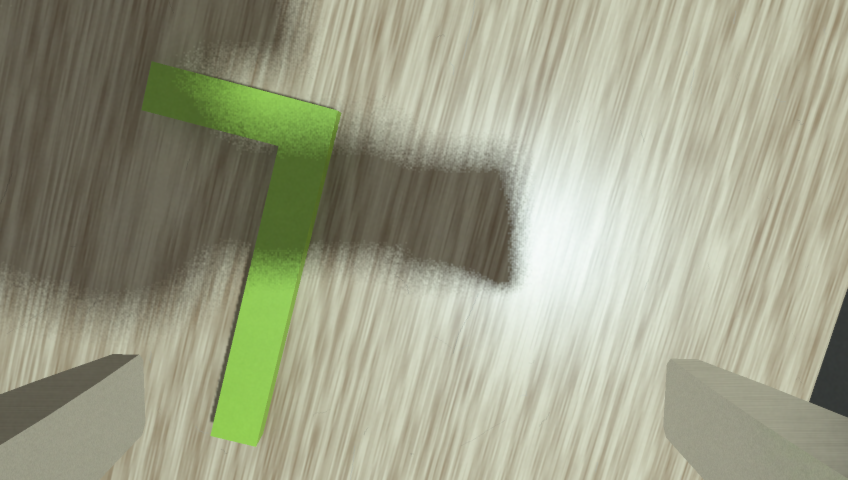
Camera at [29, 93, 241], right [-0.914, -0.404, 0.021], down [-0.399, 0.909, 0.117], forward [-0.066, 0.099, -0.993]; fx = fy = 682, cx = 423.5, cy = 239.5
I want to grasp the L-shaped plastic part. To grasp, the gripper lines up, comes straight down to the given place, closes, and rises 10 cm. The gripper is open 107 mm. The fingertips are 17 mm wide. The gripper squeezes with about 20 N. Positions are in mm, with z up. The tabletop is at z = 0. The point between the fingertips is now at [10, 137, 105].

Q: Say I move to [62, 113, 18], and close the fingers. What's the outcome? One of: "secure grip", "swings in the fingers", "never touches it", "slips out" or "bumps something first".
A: never touches it

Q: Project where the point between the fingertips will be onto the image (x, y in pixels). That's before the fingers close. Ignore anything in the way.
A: [290, 173]

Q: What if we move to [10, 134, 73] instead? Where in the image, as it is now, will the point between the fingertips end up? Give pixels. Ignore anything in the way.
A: [411, 337]

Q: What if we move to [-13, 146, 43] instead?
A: [465, 377]

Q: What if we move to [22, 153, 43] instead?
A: [348, 354]
